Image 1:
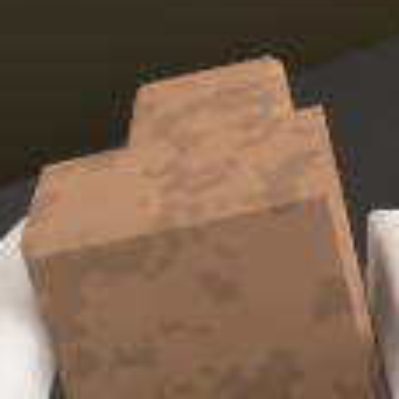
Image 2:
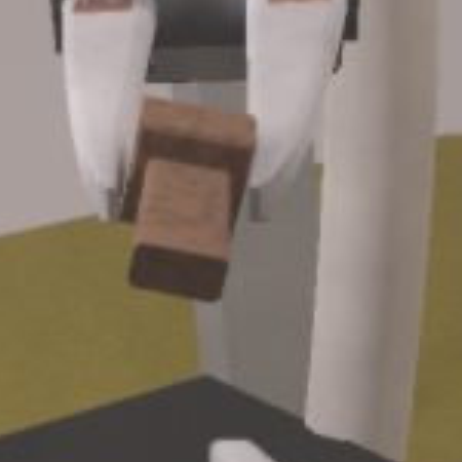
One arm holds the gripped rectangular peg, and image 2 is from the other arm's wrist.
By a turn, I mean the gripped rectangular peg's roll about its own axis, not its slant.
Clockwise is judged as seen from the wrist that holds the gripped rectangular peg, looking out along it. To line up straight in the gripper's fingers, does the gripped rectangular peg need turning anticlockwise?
No
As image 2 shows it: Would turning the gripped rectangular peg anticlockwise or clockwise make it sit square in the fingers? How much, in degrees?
13° anticlockwise
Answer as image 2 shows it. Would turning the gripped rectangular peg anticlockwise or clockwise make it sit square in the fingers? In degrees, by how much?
13° anticlockwise
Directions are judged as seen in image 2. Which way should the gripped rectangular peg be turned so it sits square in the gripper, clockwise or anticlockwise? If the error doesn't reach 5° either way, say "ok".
Anticlockwise
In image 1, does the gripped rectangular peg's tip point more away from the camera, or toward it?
Away
